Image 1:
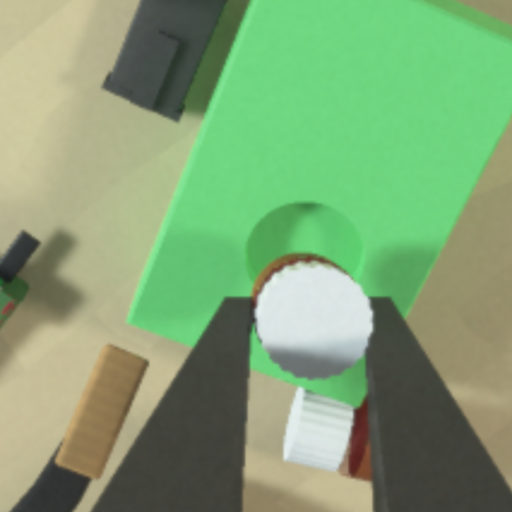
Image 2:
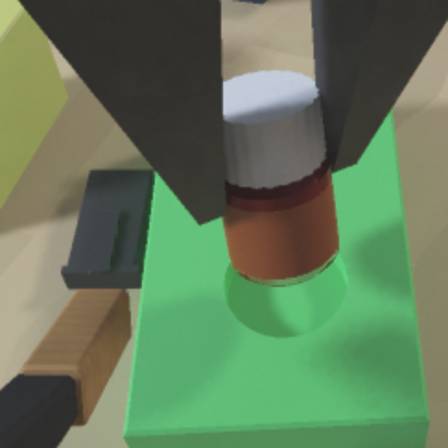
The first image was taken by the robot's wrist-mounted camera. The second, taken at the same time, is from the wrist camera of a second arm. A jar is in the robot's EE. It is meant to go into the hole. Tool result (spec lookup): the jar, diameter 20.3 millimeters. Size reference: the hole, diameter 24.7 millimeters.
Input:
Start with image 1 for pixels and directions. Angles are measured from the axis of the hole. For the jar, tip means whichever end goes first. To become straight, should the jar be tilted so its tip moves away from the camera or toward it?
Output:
It should be tilted so its tip moves toward the camera.
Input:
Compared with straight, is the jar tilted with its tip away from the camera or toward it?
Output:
It's tilted with its tip away from the camera.
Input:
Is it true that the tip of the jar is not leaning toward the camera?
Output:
Yes
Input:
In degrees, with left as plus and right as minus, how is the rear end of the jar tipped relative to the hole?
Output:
-4°
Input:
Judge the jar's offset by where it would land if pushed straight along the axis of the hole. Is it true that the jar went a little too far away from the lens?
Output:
Yes
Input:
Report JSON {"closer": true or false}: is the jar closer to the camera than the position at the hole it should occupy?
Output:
{"closer": false}
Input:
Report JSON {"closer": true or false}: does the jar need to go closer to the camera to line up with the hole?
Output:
{"closer": true}
